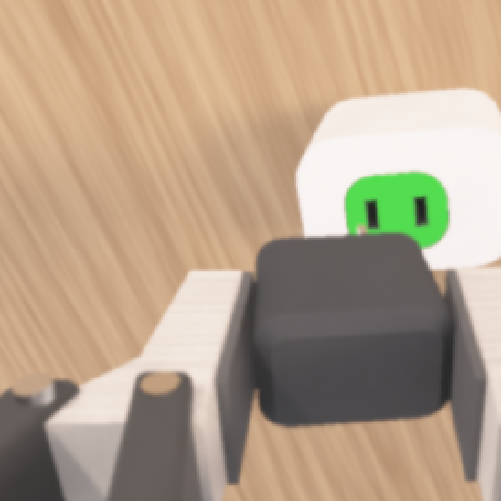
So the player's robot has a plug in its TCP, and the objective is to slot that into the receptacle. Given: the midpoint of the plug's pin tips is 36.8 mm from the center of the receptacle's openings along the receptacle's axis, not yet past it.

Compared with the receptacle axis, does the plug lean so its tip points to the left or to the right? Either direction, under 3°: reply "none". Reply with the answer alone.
Left
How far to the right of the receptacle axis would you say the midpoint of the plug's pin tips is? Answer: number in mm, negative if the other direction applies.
-13.6
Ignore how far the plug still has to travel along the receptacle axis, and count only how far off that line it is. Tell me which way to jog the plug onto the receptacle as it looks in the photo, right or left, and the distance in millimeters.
Right, 13.6 millimeters
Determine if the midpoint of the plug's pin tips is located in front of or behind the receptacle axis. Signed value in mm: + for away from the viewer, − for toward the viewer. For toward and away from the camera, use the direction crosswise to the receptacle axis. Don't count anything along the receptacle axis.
-5.7
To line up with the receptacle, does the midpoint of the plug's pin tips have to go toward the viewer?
No
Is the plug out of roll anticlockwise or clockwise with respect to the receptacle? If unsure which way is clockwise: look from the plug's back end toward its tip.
Clockwise
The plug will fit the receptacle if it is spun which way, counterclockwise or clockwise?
counterclockwise
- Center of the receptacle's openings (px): (396, 213)
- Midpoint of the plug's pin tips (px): (331, 239)
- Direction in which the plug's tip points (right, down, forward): [-0.11, -0.47, 0.87]
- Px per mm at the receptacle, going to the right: 3.9
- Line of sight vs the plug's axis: 24°
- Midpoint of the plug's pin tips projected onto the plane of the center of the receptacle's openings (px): (348, 181)
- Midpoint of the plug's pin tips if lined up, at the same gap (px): (388, 276)
